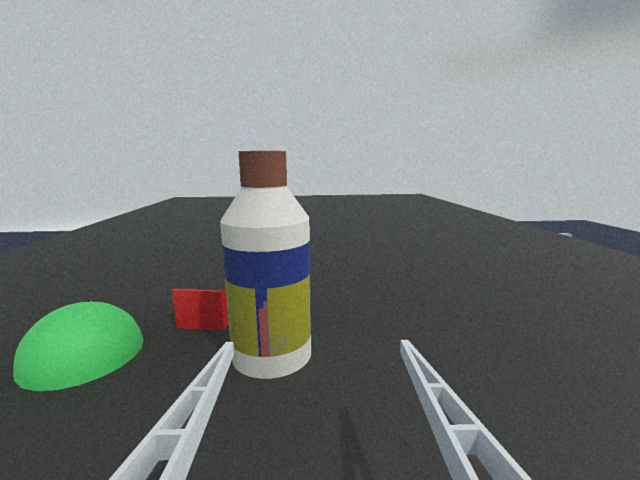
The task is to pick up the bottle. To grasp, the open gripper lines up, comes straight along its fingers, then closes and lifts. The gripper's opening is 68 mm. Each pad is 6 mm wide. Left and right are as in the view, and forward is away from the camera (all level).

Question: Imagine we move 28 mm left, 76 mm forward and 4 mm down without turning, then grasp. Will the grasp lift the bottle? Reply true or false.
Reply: true

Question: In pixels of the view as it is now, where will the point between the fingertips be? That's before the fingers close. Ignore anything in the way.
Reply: (273, 284)

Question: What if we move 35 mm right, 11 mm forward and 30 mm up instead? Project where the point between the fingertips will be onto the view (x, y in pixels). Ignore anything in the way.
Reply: (400, 267)

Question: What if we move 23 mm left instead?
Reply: (259, 347)
